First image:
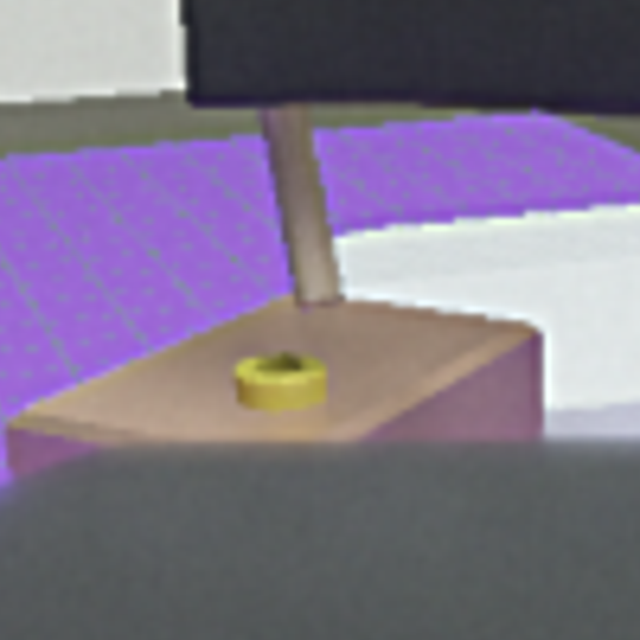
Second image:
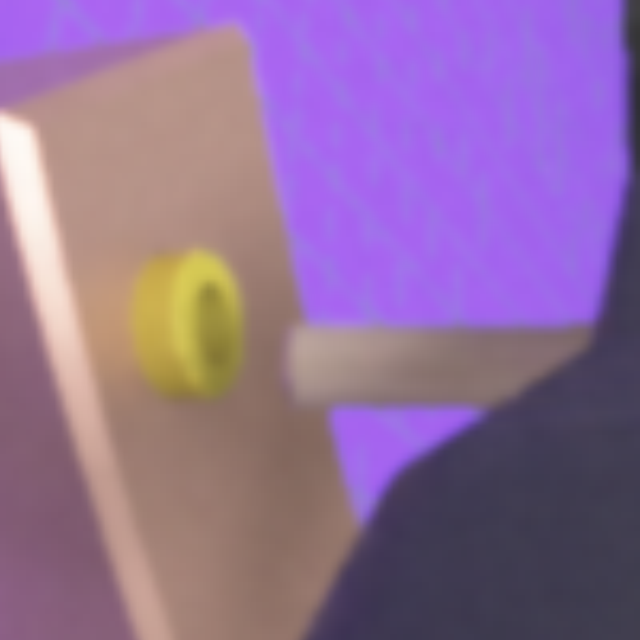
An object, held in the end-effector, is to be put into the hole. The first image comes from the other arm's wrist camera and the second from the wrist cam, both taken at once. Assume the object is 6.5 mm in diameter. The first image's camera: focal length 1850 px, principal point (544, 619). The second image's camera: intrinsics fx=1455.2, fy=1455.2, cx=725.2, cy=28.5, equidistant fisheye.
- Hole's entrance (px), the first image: (279, 366)
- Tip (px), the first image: (320, 306)
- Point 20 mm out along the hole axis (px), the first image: (268, 215)
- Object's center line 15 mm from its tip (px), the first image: (299, 190)
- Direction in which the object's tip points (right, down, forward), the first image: [0.17, 0.97, 0.14]
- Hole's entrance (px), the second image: (213, 324)
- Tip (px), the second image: (285, 365)
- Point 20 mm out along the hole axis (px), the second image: (445, 303)
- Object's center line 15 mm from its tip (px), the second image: (482, 365)
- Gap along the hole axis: 8.3 mm
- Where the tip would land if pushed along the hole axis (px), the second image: (189, 372)
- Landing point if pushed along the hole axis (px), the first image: (324, 368)
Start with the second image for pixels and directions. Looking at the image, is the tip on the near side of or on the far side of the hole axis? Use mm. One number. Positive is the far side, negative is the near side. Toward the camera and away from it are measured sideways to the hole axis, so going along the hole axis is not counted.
-4.9
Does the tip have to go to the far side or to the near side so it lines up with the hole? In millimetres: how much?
4.9 mm to the far side
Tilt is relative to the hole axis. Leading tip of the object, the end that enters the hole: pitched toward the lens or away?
Toward the lens
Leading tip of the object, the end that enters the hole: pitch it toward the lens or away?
Away
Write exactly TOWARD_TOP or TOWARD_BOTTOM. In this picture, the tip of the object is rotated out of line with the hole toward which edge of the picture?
TOWARD_TOP
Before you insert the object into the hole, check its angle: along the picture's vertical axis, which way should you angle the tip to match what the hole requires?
Down
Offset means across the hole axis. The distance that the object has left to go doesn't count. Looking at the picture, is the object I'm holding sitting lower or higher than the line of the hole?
lower
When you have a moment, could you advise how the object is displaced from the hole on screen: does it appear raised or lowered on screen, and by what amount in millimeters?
Lowered, 3.7 mm
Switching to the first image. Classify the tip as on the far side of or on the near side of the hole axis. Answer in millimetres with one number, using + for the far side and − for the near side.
-1.8
